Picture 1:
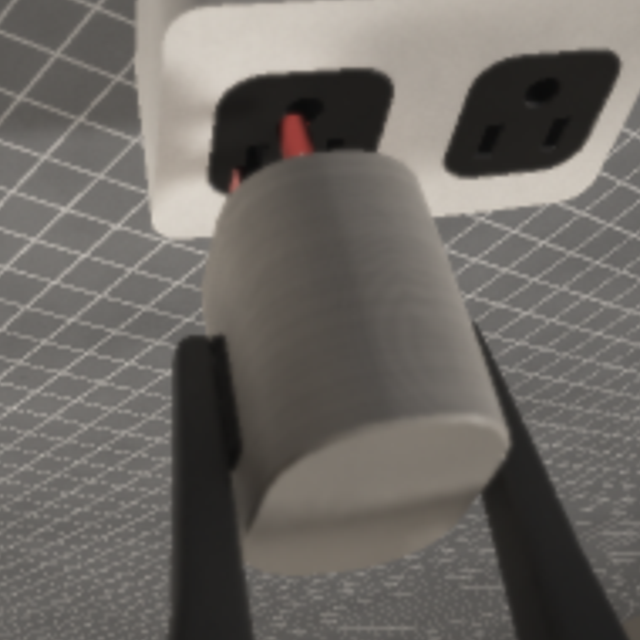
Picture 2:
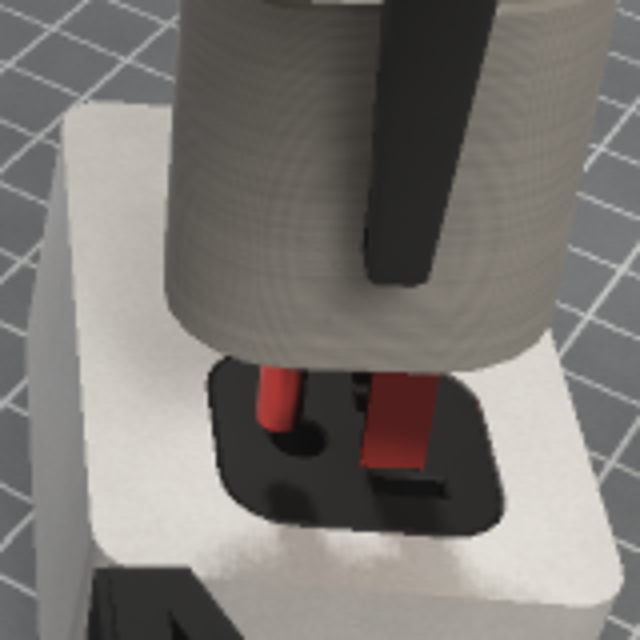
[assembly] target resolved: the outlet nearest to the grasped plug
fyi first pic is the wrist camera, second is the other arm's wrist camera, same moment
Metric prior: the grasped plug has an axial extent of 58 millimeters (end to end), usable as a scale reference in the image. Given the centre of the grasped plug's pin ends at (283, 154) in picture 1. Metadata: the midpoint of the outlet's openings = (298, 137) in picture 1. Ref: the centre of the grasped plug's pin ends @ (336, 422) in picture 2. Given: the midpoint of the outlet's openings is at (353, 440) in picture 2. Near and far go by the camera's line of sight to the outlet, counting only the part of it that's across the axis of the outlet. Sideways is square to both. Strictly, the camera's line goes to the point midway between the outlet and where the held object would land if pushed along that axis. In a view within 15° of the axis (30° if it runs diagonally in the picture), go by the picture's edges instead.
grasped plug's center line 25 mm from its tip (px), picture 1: (318, 285)
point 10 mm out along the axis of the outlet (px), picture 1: (310, 189)
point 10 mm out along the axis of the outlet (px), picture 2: (375, 369)
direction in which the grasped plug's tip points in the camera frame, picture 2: [0.05, 0.74, 0.68]
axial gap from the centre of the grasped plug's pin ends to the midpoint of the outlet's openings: 6 mm
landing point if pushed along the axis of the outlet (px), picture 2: (323, 463)
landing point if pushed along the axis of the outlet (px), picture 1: (276, 124)
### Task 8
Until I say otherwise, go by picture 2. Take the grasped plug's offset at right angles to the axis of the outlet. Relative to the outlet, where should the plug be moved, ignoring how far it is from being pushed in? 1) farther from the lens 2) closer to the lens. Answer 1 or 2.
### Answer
1
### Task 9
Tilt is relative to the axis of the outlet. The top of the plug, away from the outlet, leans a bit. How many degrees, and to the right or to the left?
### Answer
7° to the left
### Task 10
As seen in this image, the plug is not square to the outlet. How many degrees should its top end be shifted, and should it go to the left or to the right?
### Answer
7 degrees, to the right
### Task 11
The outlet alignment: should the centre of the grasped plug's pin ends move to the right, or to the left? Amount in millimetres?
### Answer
2 mm right
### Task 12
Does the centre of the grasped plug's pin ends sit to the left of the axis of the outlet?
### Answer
yes
